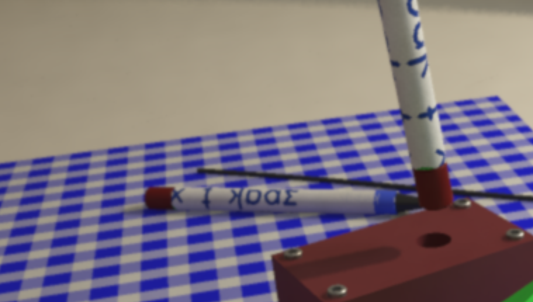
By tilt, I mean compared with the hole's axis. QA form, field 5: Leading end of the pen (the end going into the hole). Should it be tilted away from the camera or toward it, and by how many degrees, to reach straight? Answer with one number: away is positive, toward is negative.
-2.4°
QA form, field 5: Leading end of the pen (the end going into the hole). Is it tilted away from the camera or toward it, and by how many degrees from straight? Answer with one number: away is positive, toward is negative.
2.4°
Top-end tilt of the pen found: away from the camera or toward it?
The top end is tilted 2.4° toward the camera.
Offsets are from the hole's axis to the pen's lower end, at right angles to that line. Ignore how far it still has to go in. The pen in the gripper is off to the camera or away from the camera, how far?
To the camera, 2.0 mm.
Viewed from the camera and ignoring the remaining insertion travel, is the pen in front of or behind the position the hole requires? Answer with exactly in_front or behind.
in_front
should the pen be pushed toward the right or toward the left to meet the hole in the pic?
toward the left
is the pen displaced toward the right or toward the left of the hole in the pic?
toward the right
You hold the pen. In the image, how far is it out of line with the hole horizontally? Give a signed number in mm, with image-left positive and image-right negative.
-1.9 mm
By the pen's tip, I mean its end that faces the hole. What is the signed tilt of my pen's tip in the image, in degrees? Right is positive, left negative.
6.2°
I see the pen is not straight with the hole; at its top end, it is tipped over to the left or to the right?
It is tipped to the left.
